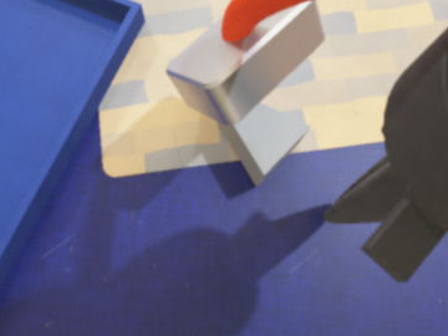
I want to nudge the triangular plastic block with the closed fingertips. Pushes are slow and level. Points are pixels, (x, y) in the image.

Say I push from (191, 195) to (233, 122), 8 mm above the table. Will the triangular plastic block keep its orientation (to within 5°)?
No
